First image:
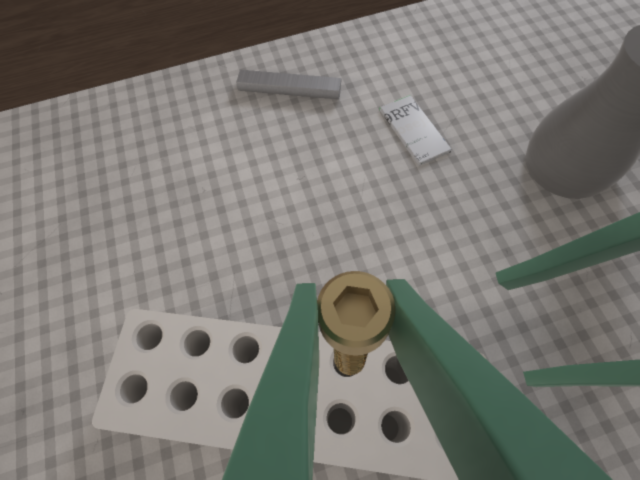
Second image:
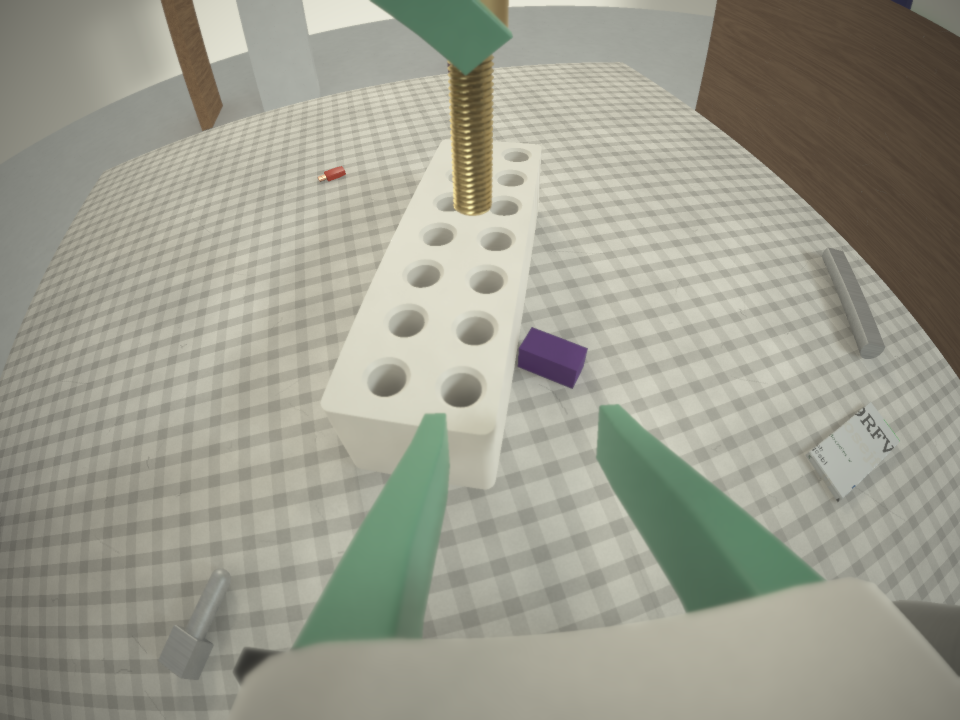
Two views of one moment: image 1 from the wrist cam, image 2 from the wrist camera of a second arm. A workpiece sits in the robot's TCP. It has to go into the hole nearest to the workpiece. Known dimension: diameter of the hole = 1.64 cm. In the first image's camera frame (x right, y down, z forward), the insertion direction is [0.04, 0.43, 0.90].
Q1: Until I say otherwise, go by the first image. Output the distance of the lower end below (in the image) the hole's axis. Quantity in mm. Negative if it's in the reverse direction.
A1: 4.7
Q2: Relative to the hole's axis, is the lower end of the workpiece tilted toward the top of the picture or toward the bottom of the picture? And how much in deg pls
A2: down, 1.3°
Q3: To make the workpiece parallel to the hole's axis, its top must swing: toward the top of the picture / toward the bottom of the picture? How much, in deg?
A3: down, 1.3°
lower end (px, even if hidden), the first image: (350, 358)
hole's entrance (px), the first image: (346, 362)
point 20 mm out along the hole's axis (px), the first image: (347, 356)
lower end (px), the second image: (472, 206)
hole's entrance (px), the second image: (486, 278)
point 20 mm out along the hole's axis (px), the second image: (485, 245)
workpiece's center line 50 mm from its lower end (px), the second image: (471, 92)
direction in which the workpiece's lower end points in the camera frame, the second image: [0.00, 0.61, 0.79]
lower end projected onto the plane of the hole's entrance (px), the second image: (476, 279)
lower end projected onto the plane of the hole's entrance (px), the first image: (347, 370)
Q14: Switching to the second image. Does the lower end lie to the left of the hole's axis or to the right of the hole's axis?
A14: left
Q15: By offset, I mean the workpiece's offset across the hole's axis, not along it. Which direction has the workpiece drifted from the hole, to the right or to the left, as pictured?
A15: It has drifted to the left.
